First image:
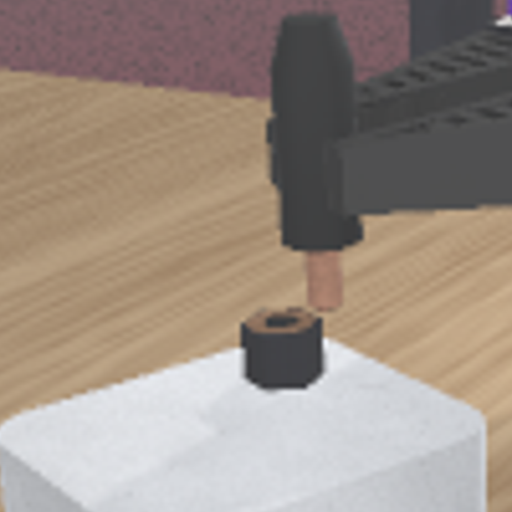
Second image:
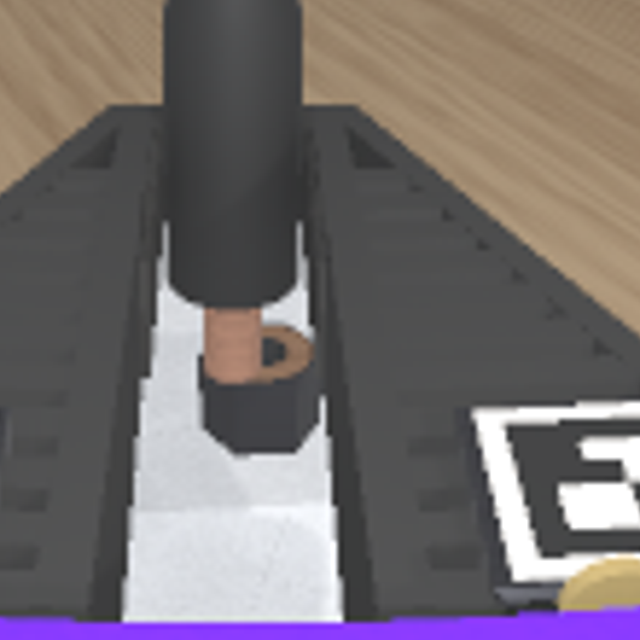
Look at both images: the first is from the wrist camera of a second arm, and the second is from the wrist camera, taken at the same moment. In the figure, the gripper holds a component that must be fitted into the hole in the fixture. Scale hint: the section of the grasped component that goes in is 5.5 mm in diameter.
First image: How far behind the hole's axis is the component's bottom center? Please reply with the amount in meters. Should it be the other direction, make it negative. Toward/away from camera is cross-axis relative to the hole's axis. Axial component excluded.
0.0005

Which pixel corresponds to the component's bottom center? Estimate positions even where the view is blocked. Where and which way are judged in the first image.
(325, 307)

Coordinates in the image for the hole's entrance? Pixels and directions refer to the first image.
(281, 321)

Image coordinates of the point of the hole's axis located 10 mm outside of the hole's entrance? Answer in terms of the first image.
(276, 259)

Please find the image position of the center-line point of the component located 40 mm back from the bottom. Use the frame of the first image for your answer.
(311, 49)

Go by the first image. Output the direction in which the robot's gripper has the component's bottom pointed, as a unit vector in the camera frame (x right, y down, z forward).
[0.06, 0.94, 0.35]

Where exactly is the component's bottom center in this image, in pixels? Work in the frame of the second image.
(232, 373)

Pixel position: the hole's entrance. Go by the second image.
(261, 351)

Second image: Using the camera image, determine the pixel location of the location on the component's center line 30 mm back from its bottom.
(232, 92)

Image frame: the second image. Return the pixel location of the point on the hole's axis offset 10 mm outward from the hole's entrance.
(261, 267)

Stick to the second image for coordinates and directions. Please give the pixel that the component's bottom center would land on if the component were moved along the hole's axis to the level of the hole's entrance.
(232, 386)

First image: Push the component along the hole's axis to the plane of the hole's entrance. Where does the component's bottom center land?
(326, 317)
